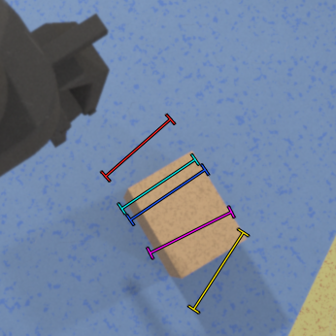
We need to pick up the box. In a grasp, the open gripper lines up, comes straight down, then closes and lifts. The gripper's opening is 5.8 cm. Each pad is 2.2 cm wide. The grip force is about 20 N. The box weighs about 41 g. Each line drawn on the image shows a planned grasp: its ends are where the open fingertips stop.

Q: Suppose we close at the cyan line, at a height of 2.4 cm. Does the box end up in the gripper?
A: Yes
